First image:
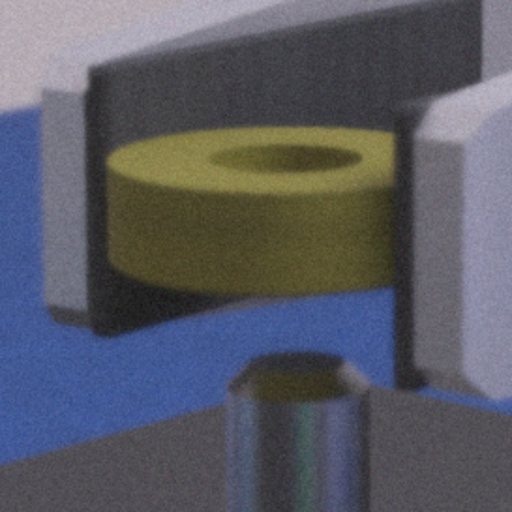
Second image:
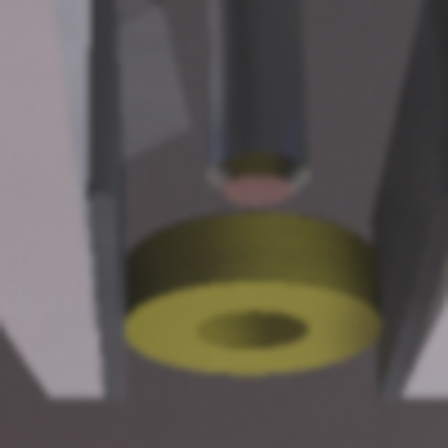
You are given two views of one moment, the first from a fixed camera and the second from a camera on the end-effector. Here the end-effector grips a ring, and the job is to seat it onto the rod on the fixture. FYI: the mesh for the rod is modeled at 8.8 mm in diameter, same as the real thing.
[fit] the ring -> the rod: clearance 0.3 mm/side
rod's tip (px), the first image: [297, 361]
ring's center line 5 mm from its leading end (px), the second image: [252, 317]
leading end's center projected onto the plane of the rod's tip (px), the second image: [250, 192]
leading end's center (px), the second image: [251, 261]
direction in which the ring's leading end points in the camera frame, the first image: [-0.02, 0.98, 0.18]
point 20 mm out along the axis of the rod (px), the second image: [262, 414]
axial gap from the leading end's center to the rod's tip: 6.4 mm
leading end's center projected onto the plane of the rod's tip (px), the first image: [286, 361]

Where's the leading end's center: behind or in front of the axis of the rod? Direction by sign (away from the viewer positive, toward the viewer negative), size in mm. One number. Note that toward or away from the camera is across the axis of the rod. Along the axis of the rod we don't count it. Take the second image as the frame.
0.2
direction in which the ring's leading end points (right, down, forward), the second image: [0.00, -0.93, 0.38]
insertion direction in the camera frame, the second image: [0.00, -0.93, 0.38]

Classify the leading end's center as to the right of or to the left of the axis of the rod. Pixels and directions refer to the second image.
left

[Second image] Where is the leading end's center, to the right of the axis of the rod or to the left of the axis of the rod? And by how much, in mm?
0.7 mm left
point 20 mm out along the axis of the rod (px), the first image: [296, 38]
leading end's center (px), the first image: [286, 258]
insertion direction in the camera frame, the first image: [-0.02, 0.98, 0.18]
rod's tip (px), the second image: [257, 190]
